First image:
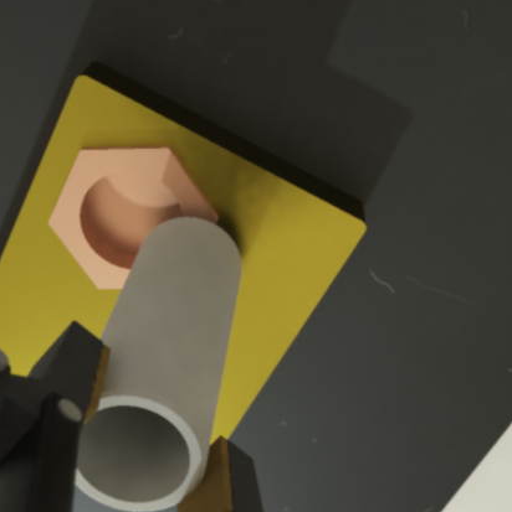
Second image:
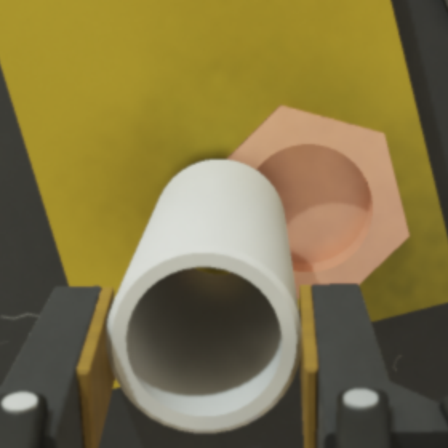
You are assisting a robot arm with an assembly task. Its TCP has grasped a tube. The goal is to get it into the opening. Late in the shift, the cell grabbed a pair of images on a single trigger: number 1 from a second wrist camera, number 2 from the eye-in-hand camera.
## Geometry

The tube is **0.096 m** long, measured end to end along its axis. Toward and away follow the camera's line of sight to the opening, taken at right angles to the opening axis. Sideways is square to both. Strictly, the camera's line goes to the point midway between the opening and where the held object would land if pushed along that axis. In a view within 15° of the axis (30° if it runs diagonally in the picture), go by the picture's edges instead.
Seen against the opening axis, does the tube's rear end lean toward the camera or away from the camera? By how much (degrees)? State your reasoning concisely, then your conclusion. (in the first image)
If it were straight, the tube would be seen about 26° from end-on
It's seen about 25° from end-on
Its rear end leans 26 - 25 = 1° toward the camera, so its tip points away from the camera
Final answer: 1 deg toward
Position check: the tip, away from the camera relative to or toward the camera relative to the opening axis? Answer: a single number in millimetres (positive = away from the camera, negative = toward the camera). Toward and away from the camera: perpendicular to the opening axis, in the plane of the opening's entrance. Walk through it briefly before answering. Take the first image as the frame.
Tip at [189, 266], opening at [131, 222]
Gap along the axis ≈ 4.1 mm
Pushed straight in, it lands at [191, 260]
Its miss has a component of 14.6 px away from the camera
Scale that way ≈ 3.0 px/mm
Offset = 14.6 / 3.0 = 4.9 mm
Final answer: 4.9
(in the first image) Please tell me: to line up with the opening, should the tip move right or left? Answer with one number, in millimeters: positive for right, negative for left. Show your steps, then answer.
Tip at [189, 266], opening at [131, 222]
Gap along the axis ≈ 4.1 mm
Pushed straight in, it lands at [191, 260]
Its miss has a component of 69.4 px right
Scale that way ≈ 3.32 px/mm
Offset = 69.4 / 3.32 = 20.9 mm
Final answer: -20.9
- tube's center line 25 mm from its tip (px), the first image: [178, 303]
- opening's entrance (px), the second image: [307, 208]
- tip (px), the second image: [220, 224]
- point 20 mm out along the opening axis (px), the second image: [310, 223]
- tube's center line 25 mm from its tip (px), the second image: [217, 246]
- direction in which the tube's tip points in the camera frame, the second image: [-0.02, -0.21, 0.98]
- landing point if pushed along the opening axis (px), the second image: [220, 221]
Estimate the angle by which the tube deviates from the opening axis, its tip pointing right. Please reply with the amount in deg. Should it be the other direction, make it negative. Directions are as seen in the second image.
-1
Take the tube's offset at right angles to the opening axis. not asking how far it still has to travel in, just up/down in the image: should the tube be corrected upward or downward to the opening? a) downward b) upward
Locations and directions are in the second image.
b
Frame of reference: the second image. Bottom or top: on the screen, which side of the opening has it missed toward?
bottom
